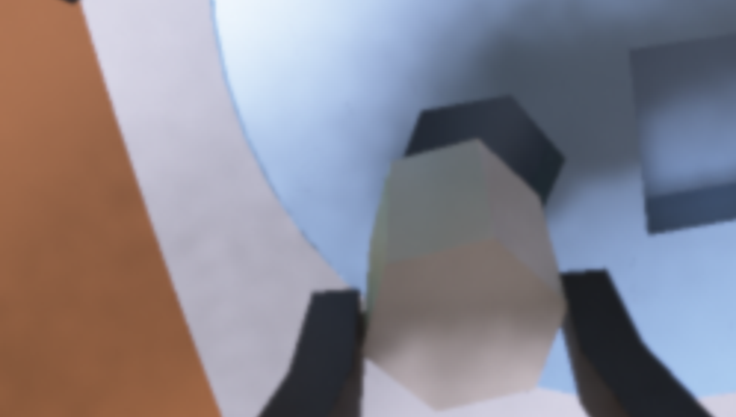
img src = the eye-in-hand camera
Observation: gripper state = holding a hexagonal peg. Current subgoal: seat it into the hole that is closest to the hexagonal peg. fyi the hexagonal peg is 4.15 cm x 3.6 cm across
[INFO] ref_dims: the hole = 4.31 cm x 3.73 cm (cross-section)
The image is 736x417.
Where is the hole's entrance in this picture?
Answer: (478, 173)

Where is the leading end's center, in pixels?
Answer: (453, 218)

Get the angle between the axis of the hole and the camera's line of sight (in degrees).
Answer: 24°

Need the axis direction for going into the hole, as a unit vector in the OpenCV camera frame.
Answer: [-0.01, -0.48, 0.88]

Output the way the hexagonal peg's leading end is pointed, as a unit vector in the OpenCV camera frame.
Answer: [-0.01, -0.48, 0.88]

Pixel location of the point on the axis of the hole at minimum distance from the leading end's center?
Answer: (481, 190)

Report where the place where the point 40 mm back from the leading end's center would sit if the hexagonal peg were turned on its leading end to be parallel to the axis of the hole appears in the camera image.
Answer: (461, 308)

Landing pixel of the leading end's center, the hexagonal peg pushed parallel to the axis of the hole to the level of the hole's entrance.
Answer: (452, 201)

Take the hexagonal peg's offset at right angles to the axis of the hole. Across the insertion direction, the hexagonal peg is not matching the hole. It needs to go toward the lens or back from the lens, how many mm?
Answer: Toward the lens, 6.4 mm.

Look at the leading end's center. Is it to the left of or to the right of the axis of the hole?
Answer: Left

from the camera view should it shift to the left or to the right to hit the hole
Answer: to the right

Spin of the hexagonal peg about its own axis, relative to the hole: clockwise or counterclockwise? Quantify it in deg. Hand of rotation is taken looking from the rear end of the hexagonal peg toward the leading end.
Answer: Counterclockwise, 5°
